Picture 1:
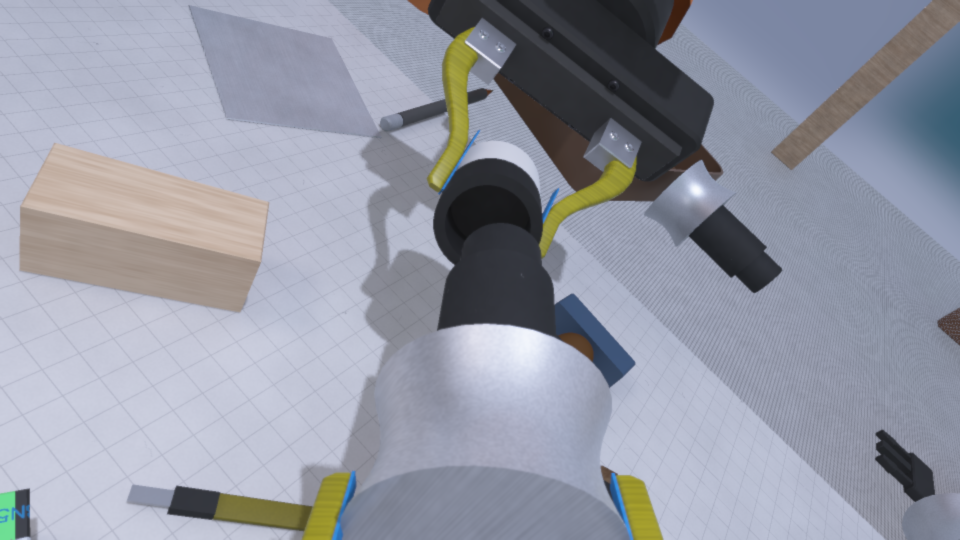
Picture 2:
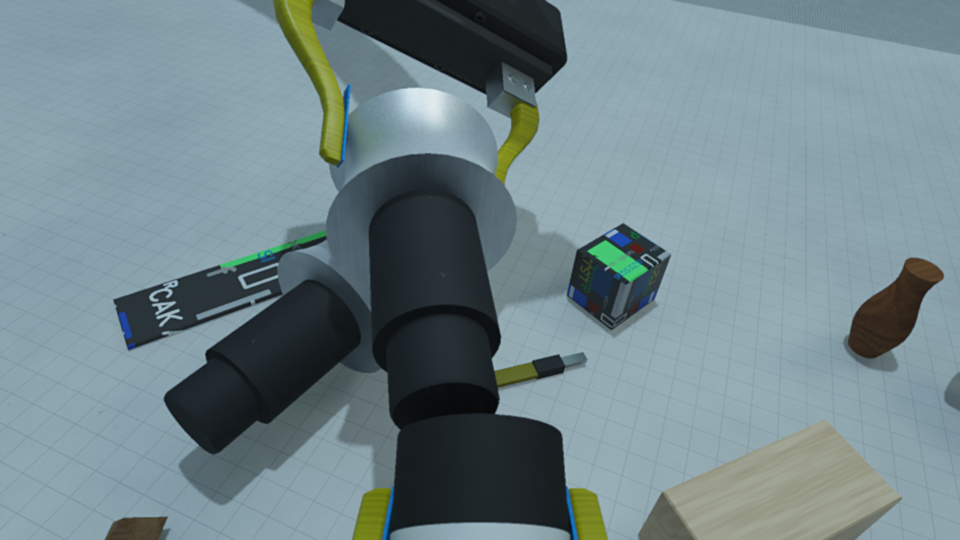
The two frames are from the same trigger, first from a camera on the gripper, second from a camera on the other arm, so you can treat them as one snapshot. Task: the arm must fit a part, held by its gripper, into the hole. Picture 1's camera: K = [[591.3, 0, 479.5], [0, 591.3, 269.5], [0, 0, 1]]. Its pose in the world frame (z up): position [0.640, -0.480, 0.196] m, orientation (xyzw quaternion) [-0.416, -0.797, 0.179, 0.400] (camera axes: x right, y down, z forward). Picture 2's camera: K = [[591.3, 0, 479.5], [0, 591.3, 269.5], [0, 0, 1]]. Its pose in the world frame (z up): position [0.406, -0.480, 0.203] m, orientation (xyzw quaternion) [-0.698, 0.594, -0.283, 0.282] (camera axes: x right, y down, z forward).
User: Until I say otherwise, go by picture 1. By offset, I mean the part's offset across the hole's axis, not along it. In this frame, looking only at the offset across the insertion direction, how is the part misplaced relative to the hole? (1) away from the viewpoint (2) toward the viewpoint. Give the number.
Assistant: 1
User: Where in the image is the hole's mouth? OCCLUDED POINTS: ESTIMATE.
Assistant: (487, 226)
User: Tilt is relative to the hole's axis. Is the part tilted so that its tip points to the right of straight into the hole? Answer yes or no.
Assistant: no
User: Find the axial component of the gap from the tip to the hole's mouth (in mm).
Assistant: 7
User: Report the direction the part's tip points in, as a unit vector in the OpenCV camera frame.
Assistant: [0.07, -0.63, 0.77]
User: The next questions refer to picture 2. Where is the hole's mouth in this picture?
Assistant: (479, 439)
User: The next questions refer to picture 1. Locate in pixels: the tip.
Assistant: (501, 254)
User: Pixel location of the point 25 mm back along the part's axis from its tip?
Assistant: (498, 306)
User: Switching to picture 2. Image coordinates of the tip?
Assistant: (445, 412)
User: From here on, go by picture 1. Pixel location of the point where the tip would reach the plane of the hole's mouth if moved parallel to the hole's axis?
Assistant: (502, 246)
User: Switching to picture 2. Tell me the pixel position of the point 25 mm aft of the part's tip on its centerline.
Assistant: (435, 328)
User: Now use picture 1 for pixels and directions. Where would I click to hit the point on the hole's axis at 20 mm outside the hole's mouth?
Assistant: (483, 249)
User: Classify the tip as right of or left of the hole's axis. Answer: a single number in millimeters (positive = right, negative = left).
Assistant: 6
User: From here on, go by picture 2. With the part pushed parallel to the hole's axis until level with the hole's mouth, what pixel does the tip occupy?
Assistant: (444, 442)
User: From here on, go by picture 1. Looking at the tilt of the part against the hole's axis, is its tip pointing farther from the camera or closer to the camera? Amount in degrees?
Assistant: 15° closer
